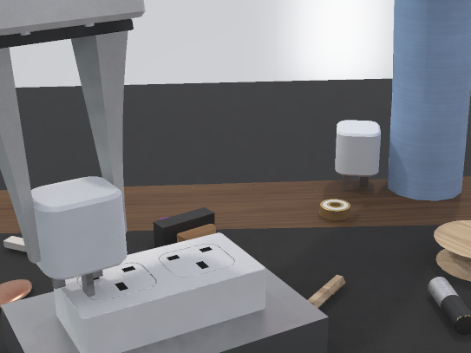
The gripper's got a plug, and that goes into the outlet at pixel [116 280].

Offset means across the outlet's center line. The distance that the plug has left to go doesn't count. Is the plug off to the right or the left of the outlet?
It's off to the left.

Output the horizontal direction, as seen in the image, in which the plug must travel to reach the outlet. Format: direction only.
right

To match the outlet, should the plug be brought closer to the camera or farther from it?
Farther

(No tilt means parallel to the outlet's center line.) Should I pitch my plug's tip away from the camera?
Yes.

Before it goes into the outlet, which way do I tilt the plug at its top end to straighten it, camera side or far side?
Camera side

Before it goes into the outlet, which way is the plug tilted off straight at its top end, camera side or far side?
Far side
